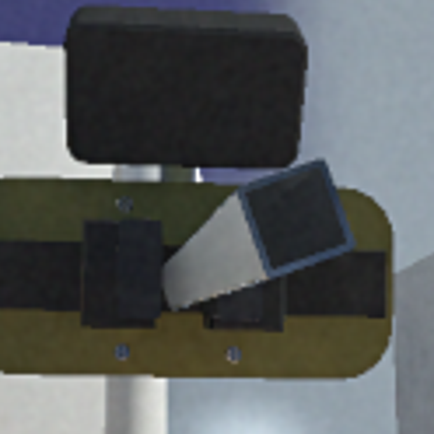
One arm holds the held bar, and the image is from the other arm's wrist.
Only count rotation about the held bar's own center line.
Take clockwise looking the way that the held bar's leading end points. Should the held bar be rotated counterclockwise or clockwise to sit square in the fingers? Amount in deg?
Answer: Counterclockwise, 21 degrees
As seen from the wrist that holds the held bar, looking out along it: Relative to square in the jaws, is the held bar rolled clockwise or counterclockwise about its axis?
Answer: Clockwise
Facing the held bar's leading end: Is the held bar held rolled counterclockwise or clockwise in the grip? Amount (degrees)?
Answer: Counterclockwise, 21 degrees
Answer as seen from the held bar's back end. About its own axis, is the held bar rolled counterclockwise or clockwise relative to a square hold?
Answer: Clockwise
